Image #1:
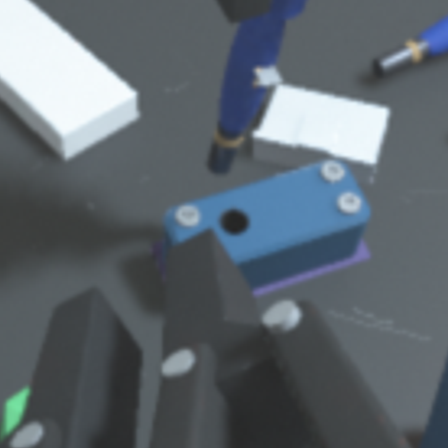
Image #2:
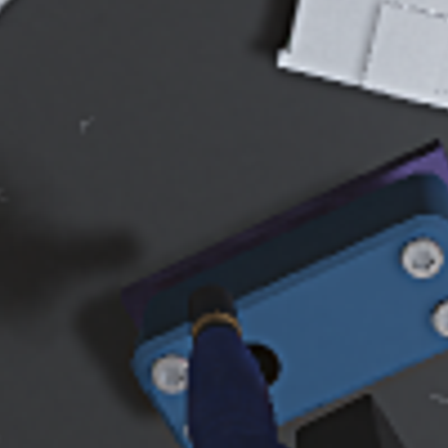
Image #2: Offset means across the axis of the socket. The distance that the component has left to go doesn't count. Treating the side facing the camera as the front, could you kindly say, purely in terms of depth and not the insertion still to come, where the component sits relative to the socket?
In front of it
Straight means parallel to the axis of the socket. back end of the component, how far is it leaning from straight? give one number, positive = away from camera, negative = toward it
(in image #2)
-4°
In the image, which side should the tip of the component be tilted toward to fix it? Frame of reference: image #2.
Right
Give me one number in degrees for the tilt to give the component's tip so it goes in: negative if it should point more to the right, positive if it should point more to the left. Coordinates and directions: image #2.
-7°
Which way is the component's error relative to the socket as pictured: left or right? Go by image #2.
Left
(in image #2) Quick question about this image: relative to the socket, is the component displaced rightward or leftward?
It's displaced leftward.
